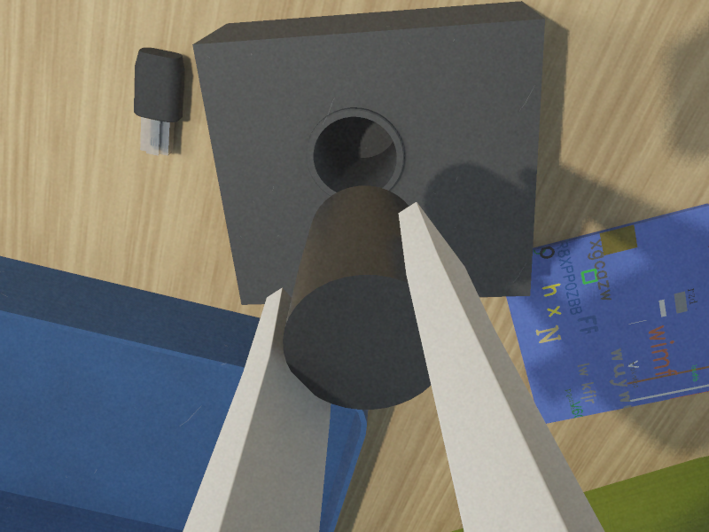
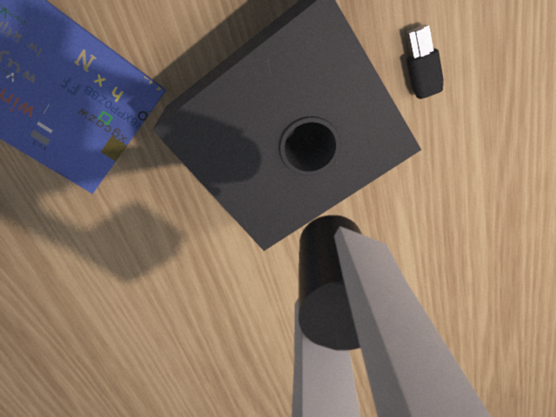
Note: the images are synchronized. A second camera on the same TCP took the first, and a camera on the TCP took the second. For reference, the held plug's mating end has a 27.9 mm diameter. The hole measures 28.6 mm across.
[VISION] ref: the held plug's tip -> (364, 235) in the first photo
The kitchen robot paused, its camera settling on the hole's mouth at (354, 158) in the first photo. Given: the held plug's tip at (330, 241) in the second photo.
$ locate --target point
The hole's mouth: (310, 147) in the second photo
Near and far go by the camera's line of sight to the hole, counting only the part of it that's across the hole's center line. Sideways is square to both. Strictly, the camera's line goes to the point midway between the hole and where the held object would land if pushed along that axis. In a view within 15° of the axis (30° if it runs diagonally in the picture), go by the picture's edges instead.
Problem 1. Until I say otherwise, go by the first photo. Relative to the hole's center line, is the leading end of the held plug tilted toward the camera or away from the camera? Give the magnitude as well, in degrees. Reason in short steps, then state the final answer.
If it were straight, the held plug would be seen about 26° from end-on
It's seen about 28° from end-on
Its rear end leans 28 - 26 = 2° away from the camera, so its leading end points toward the camera
Final answer: toward, 2°
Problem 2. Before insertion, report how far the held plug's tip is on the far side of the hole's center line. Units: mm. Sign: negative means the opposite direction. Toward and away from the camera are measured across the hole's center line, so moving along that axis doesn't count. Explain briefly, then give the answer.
The first photo: leading end at (364, 235), hole at (354, 158)
The second photo: leading end at (330, 241), hole at (310, 147)
Let g be the gap along the axis, d the offset away from the first photo's camera, and s the offset to the right in the first photo
s ≈ 6.3 mm
In the first photo it looks 16.9 mm out along the axis: 0.33 g + 0.94 d - 0.04 s = 16.9
In the second photo it looks 37.7 mm out along the axis: 0.38 g - 0.92 d - 0.01 s = 37.7
Solving: g = 77.6 mm, d = -9.0 mm
Final answer: -9.0
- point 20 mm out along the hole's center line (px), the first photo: (350, 179)
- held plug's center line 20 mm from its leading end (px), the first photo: (365, 281)
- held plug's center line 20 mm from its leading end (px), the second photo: (336, 273)
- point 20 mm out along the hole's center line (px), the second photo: (316, 161)
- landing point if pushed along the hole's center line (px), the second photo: (305, 165)
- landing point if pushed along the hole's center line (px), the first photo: (377, 135)
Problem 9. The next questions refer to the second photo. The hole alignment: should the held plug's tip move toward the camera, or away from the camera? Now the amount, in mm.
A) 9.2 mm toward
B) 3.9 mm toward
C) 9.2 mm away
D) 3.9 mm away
A
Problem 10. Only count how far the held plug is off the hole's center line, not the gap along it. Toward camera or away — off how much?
9.2 mm away from the camera.
